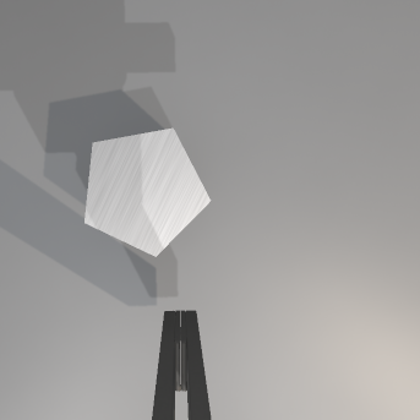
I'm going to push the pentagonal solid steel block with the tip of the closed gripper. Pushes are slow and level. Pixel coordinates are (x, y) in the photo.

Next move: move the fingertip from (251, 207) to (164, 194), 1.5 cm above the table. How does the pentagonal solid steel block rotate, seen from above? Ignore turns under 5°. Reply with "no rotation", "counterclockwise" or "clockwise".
no rotation
